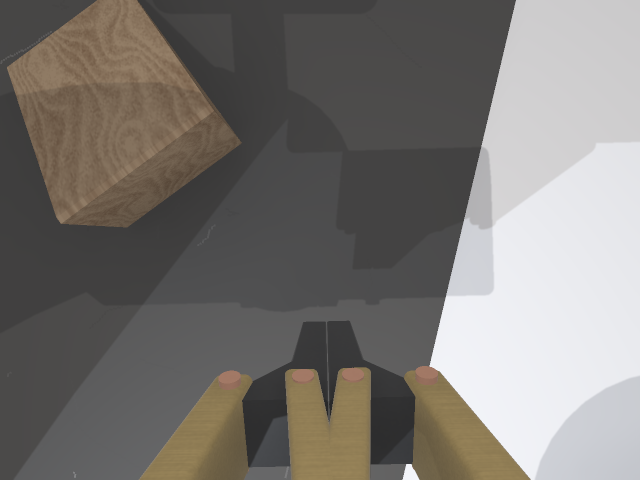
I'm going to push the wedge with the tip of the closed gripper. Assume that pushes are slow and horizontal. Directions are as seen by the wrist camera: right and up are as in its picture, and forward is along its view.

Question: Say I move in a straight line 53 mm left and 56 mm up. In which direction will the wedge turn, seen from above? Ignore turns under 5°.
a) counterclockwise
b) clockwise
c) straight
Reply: c
